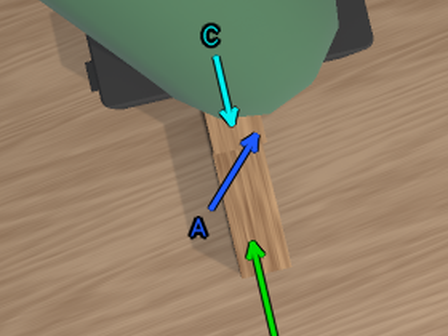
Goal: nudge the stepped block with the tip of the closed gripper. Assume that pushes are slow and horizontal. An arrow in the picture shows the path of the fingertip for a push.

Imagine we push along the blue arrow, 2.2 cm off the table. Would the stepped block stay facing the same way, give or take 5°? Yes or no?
Yes
